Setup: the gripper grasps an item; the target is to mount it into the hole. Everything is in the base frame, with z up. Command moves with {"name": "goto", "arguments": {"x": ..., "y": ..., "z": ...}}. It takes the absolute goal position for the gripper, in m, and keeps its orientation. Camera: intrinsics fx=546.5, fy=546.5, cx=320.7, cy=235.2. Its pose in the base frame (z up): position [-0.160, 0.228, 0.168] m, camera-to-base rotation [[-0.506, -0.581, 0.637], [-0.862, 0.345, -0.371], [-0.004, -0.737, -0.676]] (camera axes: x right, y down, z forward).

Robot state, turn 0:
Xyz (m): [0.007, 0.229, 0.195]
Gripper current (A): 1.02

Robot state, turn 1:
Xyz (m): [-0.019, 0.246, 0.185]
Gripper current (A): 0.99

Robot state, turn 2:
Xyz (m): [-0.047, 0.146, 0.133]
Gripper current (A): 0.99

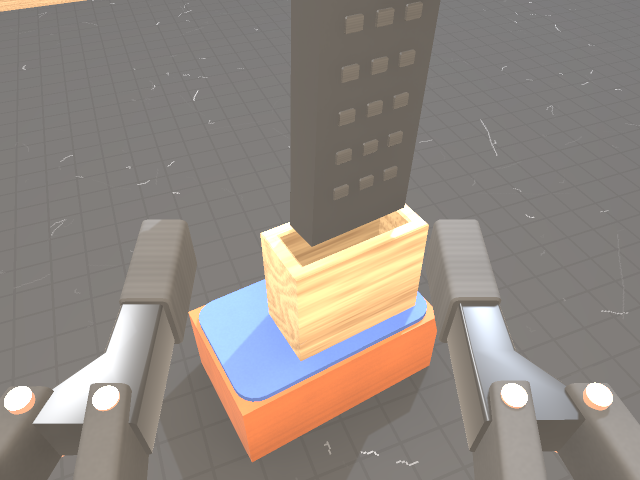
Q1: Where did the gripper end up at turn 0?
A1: [0.007, 0.229, 0.195]

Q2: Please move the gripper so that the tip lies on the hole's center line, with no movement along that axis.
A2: {"name": "goto", "arguments": {"x": -0.047, "y": 0.147, "z": 0.133}}
